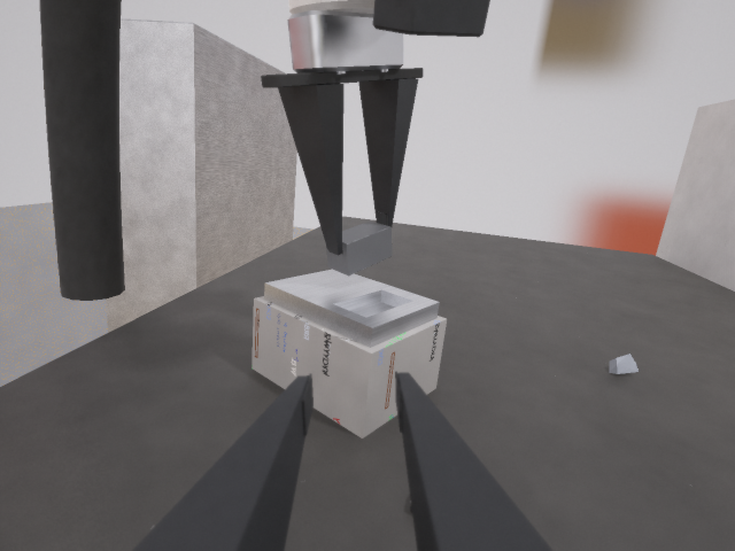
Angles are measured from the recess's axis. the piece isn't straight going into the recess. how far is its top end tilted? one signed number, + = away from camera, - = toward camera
-10°

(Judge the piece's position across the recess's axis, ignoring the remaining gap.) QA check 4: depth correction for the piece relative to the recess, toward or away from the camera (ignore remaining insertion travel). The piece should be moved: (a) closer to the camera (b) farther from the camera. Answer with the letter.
a

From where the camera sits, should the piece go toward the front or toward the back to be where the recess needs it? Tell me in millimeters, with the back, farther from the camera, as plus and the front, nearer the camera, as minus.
-37 mm

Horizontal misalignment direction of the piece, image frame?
left

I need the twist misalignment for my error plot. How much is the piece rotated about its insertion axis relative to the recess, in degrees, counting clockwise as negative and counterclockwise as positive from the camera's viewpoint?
-5°

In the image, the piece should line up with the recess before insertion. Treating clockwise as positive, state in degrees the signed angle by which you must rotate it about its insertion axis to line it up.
-5°

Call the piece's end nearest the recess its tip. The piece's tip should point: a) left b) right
a
